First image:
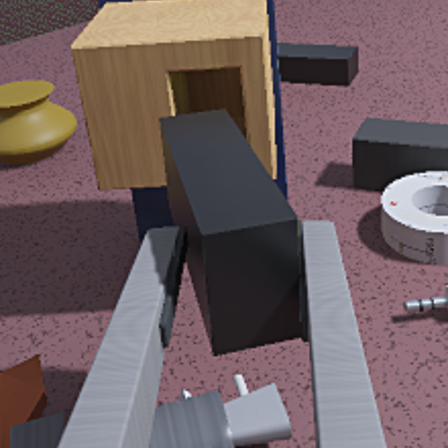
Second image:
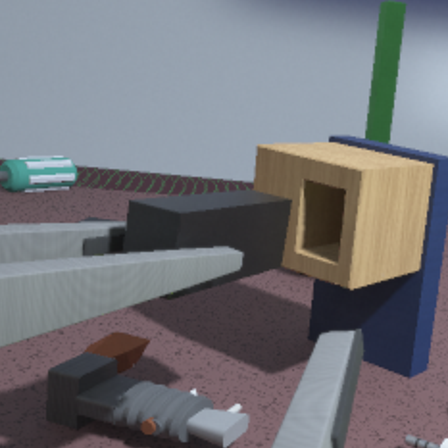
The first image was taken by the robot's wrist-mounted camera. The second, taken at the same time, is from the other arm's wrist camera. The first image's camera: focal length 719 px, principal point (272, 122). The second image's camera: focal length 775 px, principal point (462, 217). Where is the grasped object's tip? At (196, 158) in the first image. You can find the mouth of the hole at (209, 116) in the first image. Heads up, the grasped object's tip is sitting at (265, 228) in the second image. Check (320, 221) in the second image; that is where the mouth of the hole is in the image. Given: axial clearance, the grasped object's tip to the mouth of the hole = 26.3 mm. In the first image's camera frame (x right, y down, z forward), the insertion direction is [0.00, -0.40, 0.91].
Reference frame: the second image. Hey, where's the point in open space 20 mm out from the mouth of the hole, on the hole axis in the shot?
(281, 227)

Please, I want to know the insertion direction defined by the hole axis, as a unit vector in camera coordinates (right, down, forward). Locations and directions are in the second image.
[0.50, -0.10, 0.86]

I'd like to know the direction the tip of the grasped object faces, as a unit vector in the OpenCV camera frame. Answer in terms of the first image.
[-0.25, -0.30, 0.92]

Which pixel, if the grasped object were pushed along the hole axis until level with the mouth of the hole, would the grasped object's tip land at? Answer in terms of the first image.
(205, 115)

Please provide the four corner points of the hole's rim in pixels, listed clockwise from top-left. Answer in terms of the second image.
(303, 180), (344, 191), (336, 263), (296, 250)

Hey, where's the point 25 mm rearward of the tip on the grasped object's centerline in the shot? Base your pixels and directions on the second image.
(224, 235)

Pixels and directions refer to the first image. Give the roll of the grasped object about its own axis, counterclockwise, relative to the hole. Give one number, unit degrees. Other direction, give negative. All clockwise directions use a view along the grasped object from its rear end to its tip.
-1

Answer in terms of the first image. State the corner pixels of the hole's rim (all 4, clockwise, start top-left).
(168, 73), (240, 68), (248, 156), (180, 161)

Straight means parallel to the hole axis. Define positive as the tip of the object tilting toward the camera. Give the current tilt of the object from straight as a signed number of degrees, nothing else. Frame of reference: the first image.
-9

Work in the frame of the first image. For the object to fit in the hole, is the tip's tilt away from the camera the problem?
Yes

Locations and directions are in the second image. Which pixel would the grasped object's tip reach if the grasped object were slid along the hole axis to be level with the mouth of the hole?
(318, 220)

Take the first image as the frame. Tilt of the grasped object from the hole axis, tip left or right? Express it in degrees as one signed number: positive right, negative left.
-13

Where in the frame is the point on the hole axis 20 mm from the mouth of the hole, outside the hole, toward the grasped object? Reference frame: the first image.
(203, 147)

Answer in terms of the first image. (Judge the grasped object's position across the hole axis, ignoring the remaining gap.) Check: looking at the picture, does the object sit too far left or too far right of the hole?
Too far left

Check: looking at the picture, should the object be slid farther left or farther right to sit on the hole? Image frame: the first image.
Farther right

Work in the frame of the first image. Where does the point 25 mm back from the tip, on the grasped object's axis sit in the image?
(215, 200)
